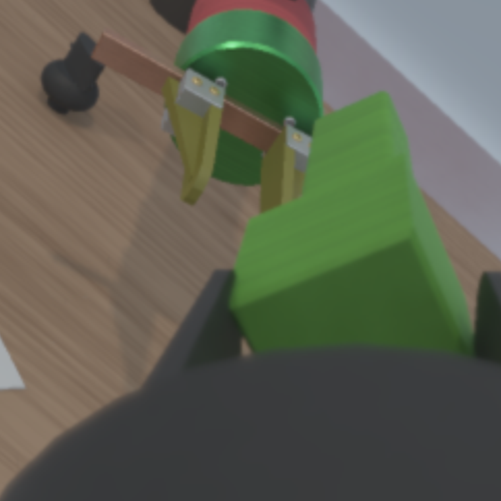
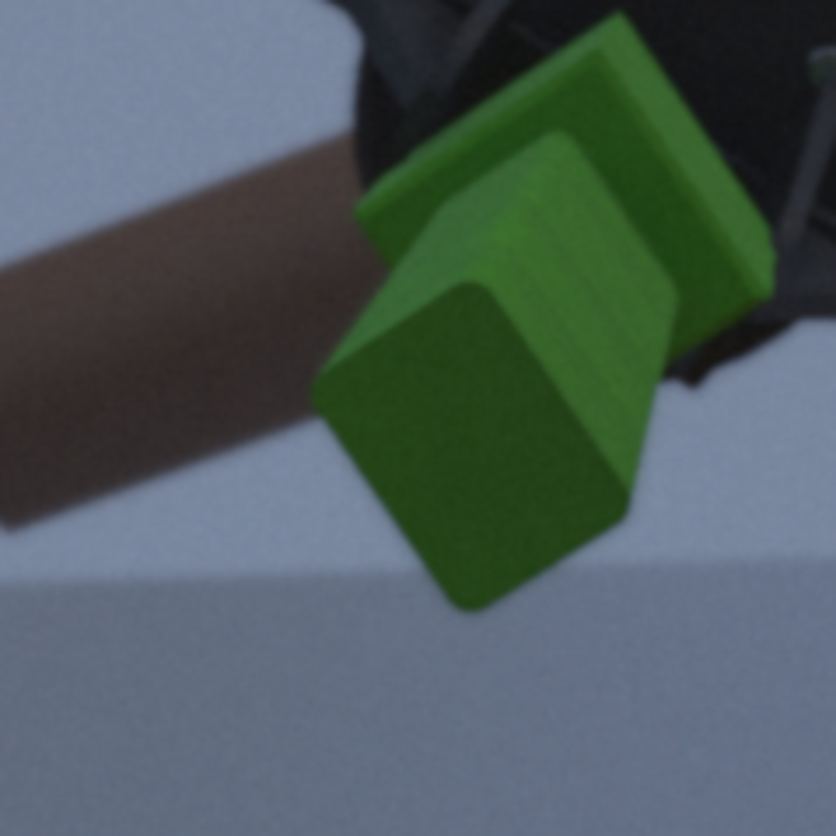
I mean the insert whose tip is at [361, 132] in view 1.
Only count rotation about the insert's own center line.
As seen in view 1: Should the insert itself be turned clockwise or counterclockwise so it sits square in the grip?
Clockwise
